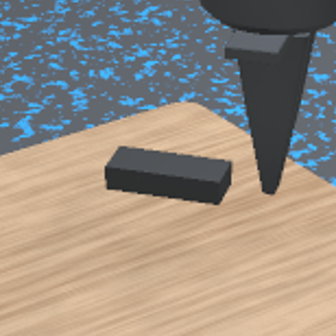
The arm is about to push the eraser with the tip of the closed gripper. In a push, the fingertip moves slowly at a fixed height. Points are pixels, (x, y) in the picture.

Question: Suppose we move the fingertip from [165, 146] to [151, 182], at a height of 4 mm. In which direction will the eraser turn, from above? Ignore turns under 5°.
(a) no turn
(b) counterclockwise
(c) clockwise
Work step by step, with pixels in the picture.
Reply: In the picture, it goes mostly down.
The center of mass is at [168, 174].
The push's line passes left of the center of mass.
Pushing down, left of the center of mass, turns it counterclockwise.
Answer: b
